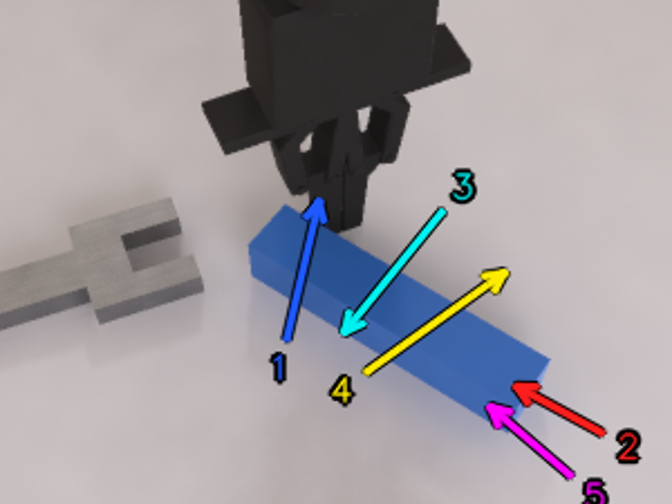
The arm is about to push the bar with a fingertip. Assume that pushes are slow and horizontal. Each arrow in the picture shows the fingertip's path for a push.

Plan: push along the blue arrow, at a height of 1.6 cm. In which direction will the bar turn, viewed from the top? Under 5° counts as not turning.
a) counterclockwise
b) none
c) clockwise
c
